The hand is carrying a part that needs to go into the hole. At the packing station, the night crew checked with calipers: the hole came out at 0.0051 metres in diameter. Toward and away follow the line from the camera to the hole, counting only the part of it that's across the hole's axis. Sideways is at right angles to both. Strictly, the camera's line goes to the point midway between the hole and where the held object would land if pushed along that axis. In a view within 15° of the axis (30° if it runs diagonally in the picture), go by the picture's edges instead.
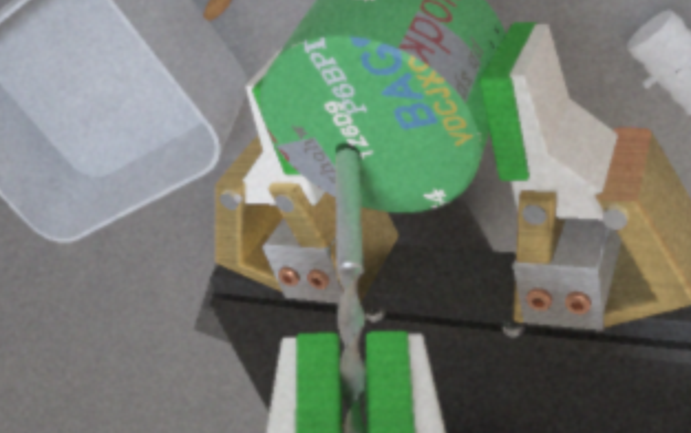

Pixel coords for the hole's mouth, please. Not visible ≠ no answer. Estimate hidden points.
(348, 153)
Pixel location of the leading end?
(347, 155)
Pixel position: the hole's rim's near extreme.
(352, 144)
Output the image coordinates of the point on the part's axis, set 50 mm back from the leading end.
(353, 403)
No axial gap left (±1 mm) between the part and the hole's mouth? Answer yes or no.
Yes
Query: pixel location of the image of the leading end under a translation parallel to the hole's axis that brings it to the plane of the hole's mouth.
(348, 153)
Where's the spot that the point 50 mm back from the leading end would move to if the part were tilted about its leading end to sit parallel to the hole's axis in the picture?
(233, 388)
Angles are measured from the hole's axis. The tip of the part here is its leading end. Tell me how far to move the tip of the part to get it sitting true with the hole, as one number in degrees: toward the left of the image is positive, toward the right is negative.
-19°
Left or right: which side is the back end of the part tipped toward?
Right
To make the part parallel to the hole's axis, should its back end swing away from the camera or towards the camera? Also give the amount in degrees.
Away, 8°
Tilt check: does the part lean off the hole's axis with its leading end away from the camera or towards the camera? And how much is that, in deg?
Away, 8°
